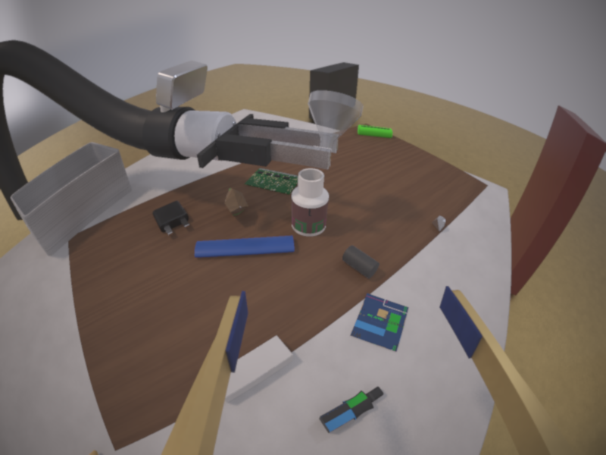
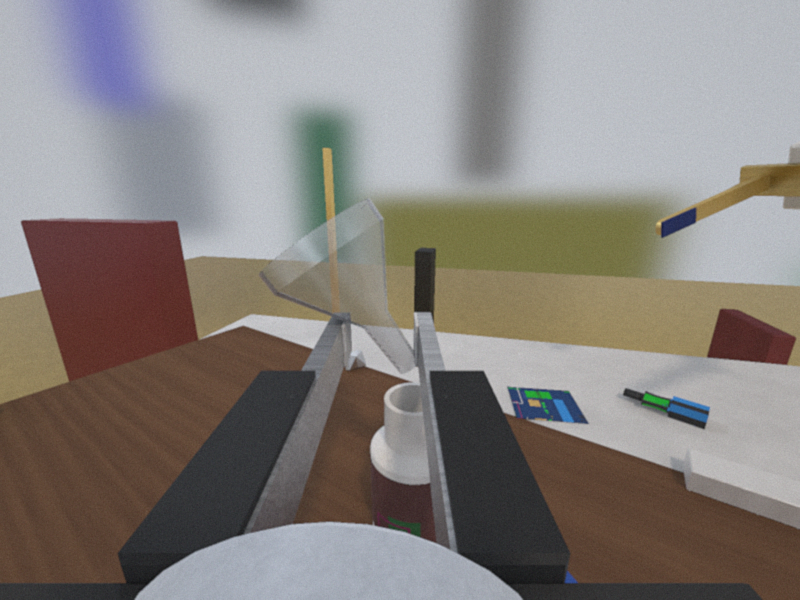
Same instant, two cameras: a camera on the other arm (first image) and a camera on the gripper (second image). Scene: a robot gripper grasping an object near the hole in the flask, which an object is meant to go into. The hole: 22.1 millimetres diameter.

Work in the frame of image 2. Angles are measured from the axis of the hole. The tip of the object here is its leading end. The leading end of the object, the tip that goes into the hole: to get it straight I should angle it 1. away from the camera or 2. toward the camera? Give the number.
1

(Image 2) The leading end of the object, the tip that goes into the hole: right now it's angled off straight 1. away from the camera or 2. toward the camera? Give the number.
2

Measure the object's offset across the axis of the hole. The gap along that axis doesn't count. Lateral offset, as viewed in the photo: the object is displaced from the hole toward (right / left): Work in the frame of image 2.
Left

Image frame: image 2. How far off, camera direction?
9.7 mm too far from the camera.

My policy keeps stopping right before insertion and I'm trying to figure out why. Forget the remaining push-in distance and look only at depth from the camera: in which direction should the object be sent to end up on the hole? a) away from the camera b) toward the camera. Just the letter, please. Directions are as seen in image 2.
b

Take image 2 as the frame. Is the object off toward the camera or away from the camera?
away from the camera

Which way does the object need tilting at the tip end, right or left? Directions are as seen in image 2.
Left
